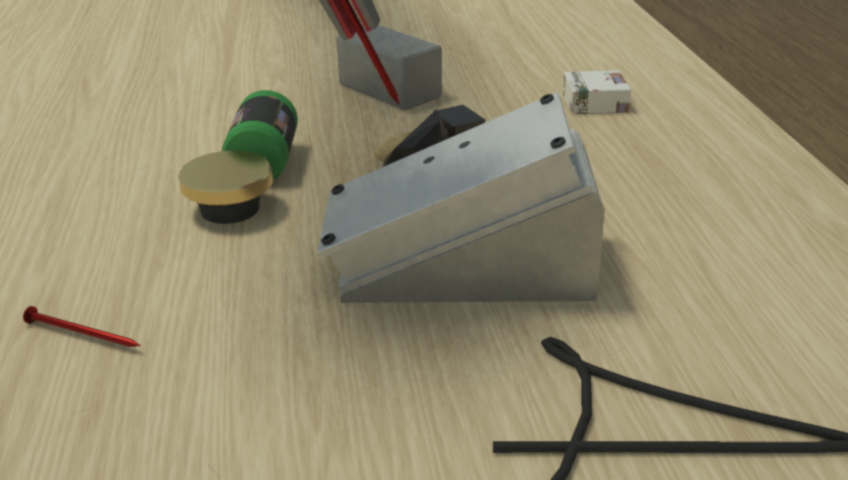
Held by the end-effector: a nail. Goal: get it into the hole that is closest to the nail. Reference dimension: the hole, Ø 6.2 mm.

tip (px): (399, 104)
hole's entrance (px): (428, 159)
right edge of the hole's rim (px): (434, 156)
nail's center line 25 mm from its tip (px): (373, 55)
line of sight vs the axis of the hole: 67.2 degrees
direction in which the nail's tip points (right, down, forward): [0.43, 0.78, 0.46]
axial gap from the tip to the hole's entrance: 0.0298 m
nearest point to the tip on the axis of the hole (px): (399, 104)
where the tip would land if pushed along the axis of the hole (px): (428, 160)
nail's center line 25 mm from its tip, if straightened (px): (373, 55)

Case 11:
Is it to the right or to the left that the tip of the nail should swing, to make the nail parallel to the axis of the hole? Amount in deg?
0.1 degrees right
